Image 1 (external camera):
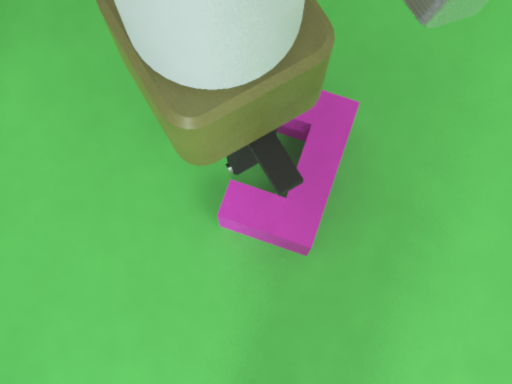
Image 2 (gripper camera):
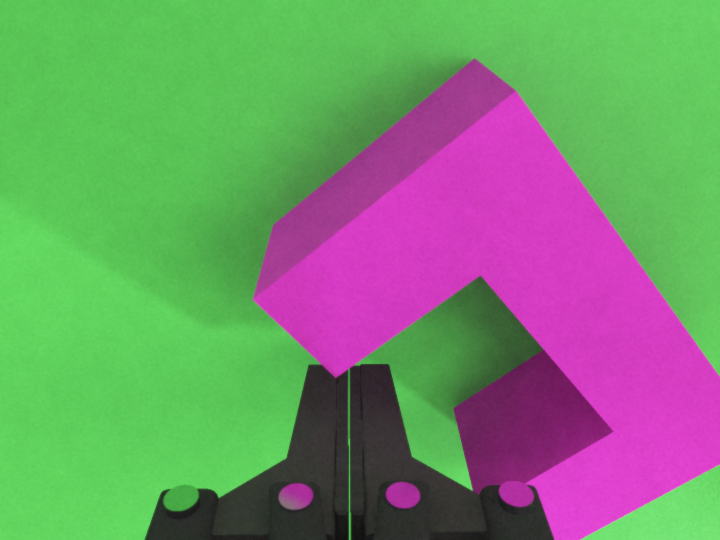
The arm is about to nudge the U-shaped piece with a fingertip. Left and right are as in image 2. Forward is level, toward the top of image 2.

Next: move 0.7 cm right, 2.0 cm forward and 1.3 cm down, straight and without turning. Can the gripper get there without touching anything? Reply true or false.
false

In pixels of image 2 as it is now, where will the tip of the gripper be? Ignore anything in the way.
(384, 277)
